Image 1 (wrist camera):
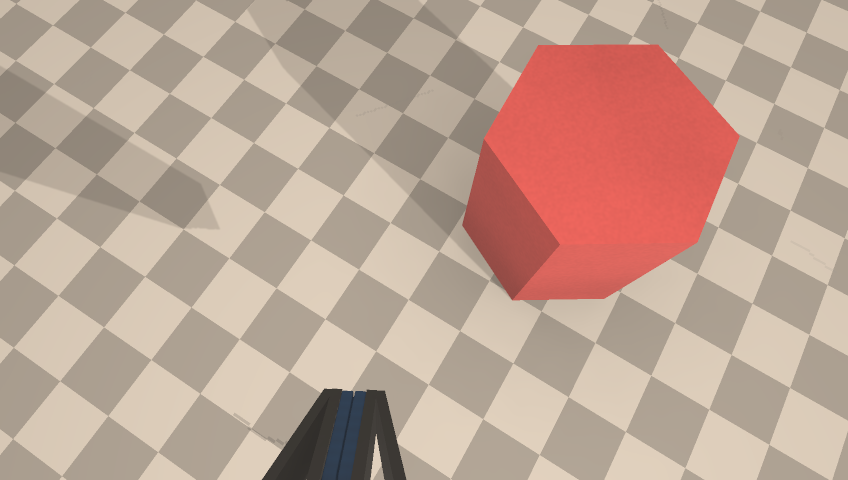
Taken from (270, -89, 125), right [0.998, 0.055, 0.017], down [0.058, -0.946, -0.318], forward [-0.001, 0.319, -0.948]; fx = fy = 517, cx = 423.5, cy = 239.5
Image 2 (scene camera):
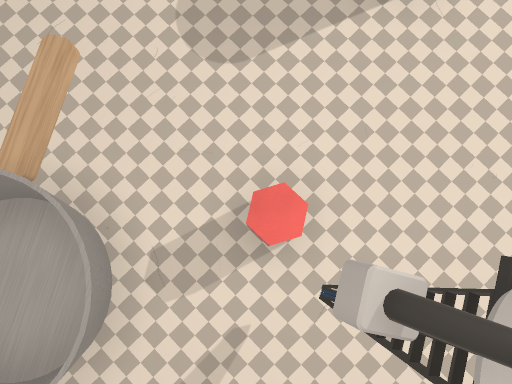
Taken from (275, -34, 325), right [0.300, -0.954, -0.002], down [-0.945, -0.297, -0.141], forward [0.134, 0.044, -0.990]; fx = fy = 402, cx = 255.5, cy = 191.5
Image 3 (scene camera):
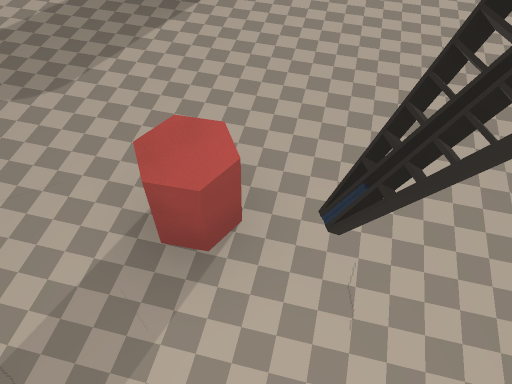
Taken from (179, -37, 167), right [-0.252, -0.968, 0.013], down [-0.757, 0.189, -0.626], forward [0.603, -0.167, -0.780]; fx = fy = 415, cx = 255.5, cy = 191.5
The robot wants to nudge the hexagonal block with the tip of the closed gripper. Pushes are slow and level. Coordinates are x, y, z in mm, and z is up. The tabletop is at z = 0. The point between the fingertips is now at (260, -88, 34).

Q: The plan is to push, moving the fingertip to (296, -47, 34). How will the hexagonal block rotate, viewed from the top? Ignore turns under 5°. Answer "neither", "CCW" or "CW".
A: neither

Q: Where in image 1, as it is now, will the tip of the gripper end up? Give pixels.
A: (560, 191)

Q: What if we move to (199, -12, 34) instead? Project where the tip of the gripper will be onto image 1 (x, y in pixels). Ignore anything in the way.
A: (104, 15)

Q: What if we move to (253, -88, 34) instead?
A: (313, 404)

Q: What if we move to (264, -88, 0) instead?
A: (388, 406)

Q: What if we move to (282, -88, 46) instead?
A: (498, 414)

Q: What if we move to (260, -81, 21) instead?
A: (365, 368)

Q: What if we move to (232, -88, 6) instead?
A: (239, 401)

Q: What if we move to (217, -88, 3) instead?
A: (178, 397)
